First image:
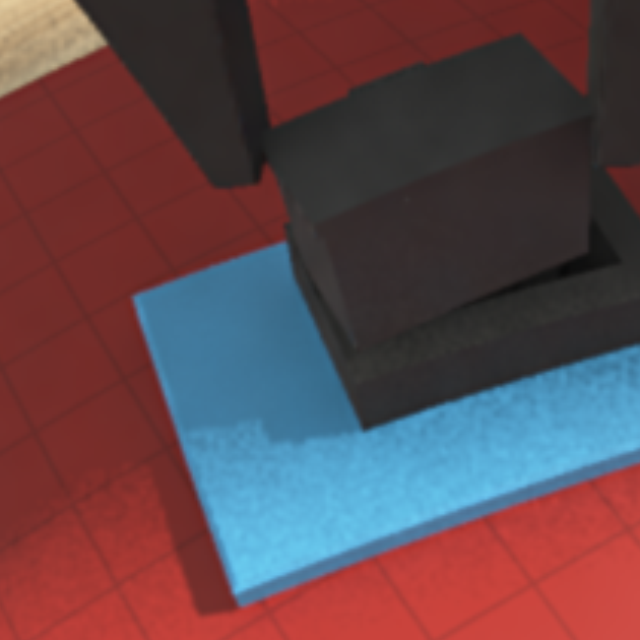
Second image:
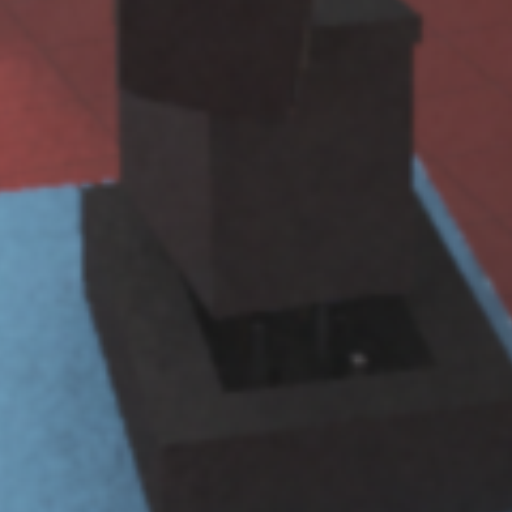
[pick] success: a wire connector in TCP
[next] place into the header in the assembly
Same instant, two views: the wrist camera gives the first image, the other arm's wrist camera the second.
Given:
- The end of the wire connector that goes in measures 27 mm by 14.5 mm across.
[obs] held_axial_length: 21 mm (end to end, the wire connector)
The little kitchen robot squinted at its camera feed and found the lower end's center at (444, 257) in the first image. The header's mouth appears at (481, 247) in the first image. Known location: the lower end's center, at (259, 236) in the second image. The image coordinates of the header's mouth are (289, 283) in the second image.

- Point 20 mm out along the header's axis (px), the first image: (487, 113)
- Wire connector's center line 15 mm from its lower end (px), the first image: (429, 160)
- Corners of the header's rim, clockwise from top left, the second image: (156, 209), (346, 188), (438, 366), (224, 393)
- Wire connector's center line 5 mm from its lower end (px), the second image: (258, 173)
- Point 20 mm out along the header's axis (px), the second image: (287, 32)
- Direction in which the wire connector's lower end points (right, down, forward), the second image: [-0.01, 0.94, 0.33]
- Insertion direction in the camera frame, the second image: [-0.02, 0.91, 0.42]
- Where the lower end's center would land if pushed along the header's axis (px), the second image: (259, 254)
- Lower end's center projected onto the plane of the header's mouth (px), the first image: (444, 267)
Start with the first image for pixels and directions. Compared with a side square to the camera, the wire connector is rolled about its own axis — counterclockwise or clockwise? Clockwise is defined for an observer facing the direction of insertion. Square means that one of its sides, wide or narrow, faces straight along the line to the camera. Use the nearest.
Counterclockwise
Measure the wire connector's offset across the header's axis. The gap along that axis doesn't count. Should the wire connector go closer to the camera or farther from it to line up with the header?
Farther
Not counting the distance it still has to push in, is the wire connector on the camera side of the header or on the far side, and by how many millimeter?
On the camera side, 3.0 mm.
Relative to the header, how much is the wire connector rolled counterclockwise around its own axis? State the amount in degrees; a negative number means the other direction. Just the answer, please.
+5.0
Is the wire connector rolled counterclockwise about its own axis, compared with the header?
Yes
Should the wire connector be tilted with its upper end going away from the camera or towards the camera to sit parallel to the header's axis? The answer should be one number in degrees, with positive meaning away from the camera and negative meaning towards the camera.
+1.2
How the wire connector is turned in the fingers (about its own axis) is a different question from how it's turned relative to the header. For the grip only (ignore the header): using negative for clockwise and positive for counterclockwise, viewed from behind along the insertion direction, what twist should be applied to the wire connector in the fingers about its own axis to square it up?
-26.3°
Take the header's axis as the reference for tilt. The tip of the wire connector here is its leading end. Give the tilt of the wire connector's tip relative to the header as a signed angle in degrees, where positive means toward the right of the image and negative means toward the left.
+5.4°
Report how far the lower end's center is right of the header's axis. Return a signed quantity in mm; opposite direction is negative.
-4.0
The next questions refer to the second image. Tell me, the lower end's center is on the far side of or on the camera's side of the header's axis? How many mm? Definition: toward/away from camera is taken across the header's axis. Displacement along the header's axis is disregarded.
4.5 mm to the far side
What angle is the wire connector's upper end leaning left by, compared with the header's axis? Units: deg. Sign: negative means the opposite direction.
+0.2
